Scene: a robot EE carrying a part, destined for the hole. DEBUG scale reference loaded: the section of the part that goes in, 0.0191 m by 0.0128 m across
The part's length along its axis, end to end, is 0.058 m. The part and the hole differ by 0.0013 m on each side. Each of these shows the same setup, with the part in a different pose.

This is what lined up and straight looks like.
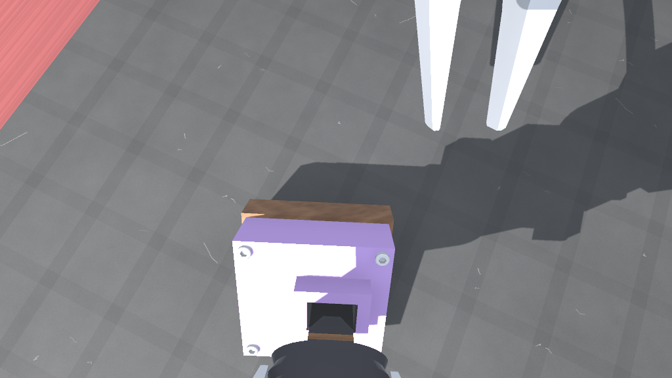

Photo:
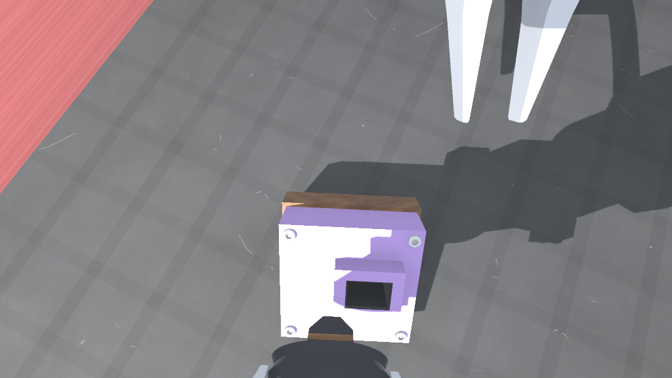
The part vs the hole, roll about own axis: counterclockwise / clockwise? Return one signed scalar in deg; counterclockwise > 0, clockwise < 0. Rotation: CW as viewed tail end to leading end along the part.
0

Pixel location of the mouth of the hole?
(368,295)

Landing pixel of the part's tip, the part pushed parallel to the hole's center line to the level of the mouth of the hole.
(332,296)
